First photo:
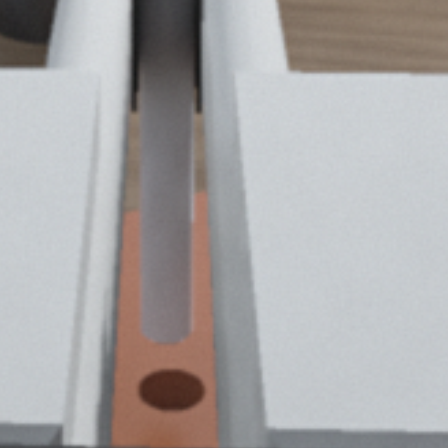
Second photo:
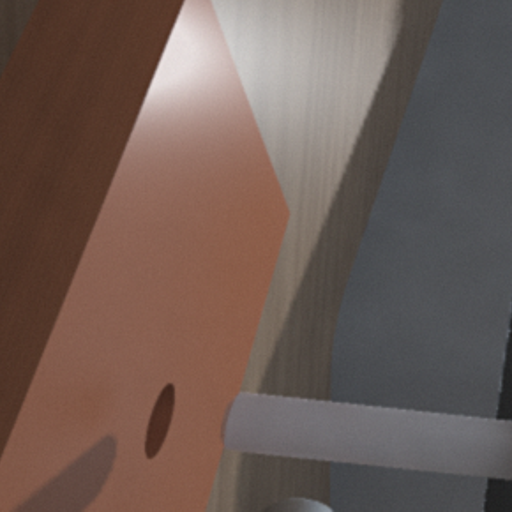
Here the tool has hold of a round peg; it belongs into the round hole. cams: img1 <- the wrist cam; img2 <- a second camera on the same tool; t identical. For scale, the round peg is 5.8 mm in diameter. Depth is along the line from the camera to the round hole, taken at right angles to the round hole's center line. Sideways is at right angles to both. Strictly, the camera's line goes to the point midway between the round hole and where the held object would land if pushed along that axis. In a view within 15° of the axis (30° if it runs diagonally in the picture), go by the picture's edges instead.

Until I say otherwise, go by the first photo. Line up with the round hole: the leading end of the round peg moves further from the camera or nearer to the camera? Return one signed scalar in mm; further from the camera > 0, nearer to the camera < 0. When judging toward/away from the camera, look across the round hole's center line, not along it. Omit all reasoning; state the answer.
-0.4
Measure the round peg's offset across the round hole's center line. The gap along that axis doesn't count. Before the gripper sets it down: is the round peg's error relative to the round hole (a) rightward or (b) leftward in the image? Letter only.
b
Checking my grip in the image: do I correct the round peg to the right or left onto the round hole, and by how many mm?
Right, 0.6 mm
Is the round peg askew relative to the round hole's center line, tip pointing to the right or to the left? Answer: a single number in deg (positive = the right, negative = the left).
0.1
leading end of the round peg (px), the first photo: [166, 333]
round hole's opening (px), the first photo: [171, 389]
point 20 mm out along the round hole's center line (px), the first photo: [172, 229]
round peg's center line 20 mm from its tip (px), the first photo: [166, 170]
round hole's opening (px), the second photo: [160, 420]
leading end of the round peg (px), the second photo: [227, 420]
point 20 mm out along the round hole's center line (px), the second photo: [350, 440]
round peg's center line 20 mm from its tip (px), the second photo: [415, 440]
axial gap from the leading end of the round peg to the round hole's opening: 6.9 mm
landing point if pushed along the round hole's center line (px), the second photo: [161, 413]
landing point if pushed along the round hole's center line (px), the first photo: [165, 387]
